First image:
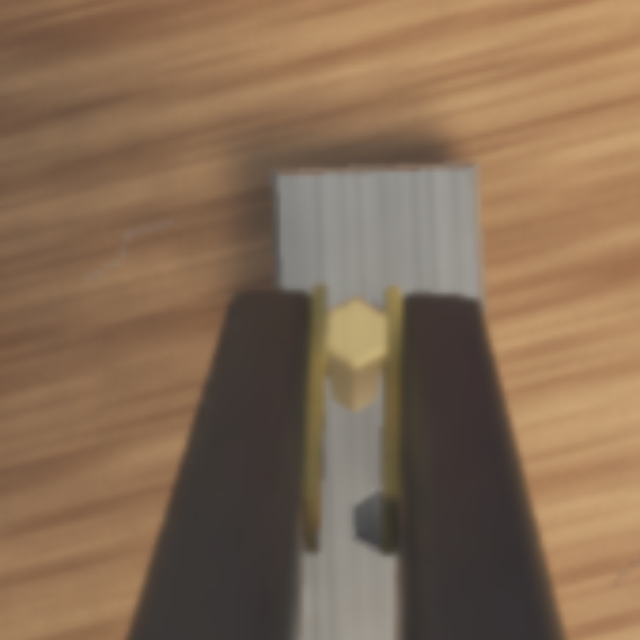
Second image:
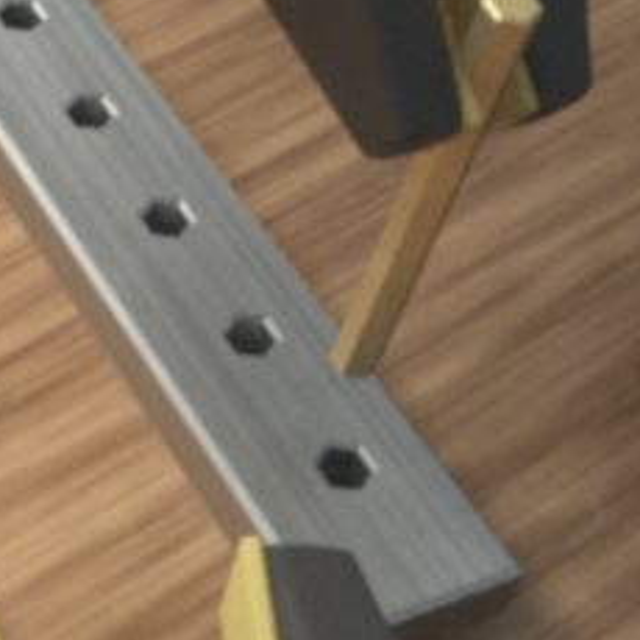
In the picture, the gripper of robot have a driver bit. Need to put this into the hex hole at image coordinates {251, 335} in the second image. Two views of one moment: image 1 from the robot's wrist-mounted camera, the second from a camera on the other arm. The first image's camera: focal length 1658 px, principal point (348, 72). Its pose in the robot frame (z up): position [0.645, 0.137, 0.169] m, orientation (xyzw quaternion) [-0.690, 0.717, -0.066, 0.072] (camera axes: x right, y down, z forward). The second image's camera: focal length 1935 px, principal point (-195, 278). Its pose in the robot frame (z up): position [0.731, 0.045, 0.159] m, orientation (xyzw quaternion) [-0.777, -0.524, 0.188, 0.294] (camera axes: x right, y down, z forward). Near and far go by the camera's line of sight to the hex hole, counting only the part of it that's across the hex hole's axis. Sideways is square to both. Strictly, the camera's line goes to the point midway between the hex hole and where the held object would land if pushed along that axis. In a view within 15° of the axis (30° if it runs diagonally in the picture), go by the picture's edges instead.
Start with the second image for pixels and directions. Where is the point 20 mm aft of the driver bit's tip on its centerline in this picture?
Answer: (412, 230)
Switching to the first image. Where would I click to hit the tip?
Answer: (354, 387)
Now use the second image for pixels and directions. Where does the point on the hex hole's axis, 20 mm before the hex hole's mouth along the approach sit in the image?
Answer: (292, 200)
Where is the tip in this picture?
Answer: (353, 362)
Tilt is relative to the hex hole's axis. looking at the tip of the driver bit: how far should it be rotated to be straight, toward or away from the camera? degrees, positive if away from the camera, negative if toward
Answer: -3.1°
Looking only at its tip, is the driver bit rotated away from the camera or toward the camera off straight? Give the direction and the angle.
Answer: Away from the camera, 3.1°
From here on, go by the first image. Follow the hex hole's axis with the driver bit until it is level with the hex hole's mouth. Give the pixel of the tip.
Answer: (355, 388)
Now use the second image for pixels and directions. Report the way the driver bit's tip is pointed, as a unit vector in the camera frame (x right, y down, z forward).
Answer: [-0.03, 0.60, 0.80]
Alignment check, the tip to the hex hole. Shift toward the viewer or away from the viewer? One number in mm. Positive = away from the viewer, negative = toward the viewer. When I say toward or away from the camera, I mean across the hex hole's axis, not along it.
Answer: +7
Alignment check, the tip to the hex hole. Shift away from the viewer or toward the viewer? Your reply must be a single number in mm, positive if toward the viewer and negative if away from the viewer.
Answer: -7
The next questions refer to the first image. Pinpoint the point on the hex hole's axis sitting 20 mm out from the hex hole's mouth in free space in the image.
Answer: (380, 536)
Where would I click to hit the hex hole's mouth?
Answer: (379, 519)
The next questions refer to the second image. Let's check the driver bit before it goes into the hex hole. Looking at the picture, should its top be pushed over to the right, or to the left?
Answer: Left
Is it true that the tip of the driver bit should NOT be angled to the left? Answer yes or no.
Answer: yes
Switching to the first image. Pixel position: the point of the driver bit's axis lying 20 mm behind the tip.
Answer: (354, 368)
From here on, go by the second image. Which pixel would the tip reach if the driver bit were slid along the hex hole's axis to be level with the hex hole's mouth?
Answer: (332, 419)
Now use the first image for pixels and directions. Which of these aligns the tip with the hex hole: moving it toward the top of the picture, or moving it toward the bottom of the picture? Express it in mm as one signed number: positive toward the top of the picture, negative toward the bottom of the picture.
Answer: -12
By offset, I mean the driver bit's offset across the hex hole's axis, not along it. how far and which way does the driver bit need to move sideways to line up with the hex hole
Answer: 2 mm right
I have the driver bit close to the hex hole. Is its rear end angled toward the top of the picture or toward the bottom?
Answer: Top
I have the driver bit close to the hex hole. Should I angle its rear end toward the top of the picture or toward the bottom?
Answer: Bottom
